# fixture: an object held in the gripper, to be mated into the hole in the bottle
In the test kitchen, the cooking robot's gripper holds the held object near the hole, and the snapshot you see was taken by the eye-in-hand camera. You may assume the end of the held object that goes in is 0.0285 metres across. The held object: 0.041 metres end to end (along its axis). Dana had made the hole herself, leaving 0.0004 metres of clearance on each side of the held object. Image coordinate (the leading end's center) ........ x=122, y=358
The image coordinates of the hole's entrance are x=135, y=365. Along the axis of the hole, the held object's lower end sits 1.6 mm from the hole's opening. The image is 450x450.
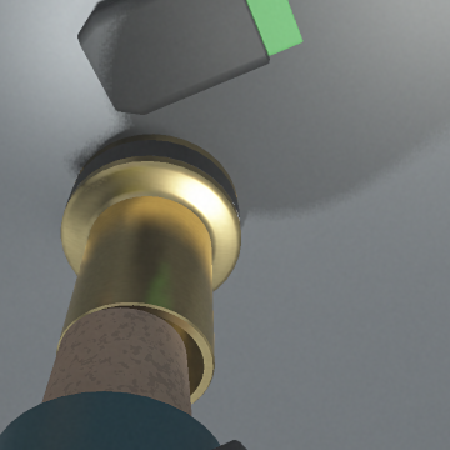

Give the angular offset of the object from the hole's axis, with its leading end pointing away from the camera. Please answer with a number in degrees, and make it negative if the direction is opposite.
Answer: 2
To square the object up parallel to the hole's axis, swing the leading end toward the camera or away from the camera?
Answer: Toward
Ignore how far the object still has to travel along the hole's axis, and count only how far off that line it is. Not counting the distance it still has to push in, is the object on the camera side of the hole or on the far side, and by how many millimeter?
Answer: On the camera side, 3.3 mm.
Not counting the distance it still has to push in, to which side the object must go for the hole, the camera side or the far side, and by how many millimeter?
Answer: To the far side, 3.3 mm.
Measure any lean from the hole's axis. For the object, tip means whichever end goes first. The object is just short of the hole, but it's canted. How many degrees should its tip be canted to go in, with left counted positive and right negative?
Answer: -2°
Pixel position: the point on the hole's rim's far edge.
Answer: x=128, y=412
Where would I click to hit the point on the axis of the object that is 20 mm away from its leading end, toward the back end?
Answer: x=113, y=442
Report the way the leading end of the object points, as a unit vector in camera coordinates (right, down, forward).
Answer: [0.01, -0.44, 0.90]
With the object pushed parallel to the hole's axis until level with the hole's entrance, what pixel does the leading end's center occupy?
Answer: x=123, y=352
